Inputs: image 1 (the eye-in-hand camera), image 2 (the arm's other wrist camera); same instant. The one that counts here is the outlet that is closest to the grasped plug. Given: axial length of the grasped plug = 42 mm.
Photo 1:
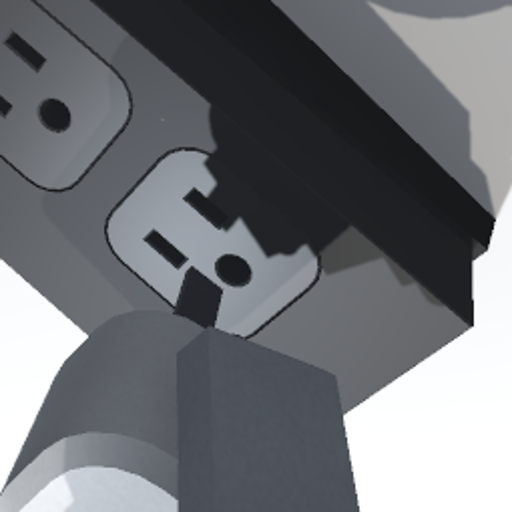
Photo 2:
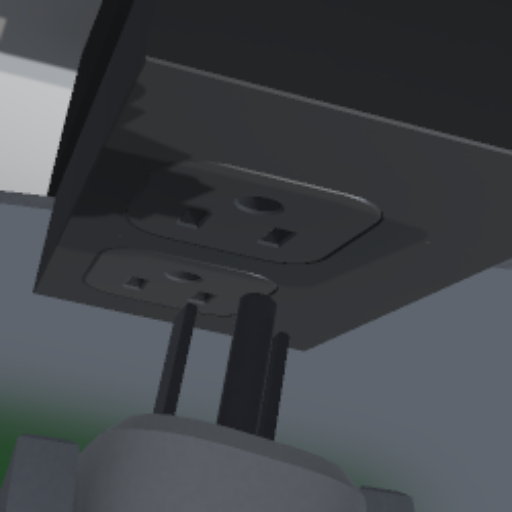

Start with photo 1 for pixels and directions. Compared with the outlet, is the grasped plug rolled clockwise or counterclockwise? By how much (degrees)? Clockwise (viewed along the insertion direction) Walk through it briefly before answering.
Across its tip, its midline runs from (166, 290) to (246, 352)
Matched to the outlet, that would run from (166, 290) to (246, 352)
So it's rolled about 0°
=> 0°
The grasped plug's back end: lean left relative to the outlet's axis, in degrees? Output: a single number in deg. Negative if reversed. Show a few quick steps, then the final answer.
Tip at (206, 321)
30 mm back along its center line: (165, 486)
If it were straight, that would be at (136, 481)
The difference has a component of 28.0 px right
At about 8.21 px/mm, that's 28.0 / 8.21 = 3.4 mm
Its back end leans asin(3.4 / 30) = 7° that way, so its tip points left
=> -7
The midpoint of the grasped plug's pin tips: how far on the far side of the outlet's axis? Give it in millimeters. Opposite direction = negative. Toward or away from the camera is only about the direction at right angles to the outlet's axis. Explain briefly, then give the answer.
Photo 1: tip at (206, 321), outlet at (207, 248)
Photo 2: tip at (244, 312), outlet at (246, 218)
Let g be the gap along the axis, d the offset away from photo 1's camera, and s the offset to the right in photo 1
s ≈ 4.9 mm
In photo 1 it looks 10.1 mm out along the axis: 0.64 g + 0.77 d - 0.02 s = 10.1
In photo 2 it looks 11.8 mm out along the axis: 0.94 g - 0.01 d - 0.33 s = 11.8
Solving: g = 14.3 mm, d = 1.4 mm
=> 1.4
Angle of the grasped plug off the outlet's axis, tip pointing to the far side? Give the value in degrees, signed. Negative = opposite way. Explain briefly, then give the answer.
If it were straight, the grasped plug would be seen about 44° from end-on
It's seen about 41° from end-on
Its back end leans 44 - 41 = 3° to the near side, so its tip points to the far side
=> 3
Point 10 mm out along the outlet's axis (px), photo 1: (190, 284)
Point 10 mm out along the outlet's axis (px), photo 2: (237, 289)
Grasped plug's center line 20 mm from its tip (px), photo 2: (213, 480)
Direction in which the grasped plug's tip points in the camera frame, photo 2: [0.20, -0.78, 0.59]
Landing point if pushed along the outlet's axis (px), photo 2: (256, 207)
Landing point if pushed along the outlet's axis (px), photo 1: (230, 267)
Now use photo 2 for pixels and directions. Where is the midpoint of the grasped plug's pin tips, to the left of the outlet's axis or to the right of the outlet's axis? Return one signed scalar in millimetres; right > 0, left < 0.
1.3
